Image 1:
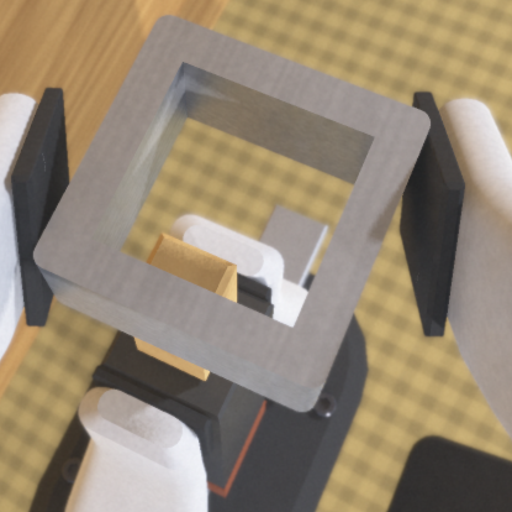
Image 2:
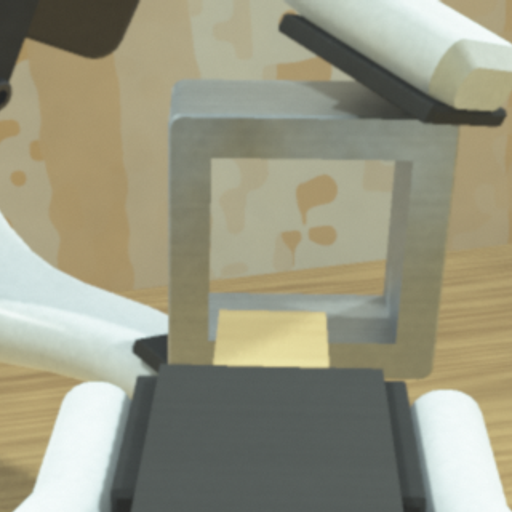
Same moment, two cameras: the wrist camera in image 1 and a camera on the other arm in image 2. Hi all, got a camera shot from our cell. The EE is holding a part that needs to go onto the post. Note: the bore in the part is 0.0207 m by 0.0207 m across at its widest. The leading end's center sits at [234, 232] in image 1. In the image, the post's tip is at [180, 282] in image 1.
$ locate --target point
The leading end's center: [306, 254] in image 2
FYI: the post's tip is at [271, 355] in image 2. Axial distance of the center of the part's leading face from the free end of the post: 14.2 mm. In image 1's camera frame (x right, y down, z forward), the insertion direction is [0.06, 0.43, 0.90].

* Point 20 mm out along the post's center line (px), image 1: [170, 218]
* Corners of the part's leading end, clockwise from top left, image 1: [168, 70], [412, 167], [309, 417], [50, 298]
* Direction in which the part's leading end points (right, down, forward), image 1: [0.05, 0.38, 0.92]
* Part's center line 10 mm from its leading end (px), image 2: [301, 221]
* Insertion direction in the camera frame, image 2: [-0.07, 0.49, -0.87]
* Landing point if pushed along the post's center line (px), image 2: [308, 304]
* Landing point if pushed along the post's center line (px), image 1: [234, 275]
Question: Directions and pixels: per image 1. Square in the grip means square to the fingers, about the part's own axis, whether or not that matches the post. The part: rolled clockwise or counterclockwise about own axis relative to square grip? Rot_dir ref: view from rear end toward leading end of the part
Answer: Clockwise
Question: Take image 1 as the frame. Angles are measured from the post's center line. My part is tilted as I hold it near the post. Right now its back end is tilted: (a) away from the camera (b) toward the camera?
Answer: b
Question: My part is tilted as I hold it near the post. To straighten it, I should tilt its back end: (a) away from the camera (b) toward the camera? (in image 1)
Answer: a
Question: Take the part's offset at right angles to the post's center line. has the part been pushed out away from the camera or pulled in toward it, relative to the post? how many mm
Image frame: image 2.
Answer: pulled in toward the camera, 5 mm
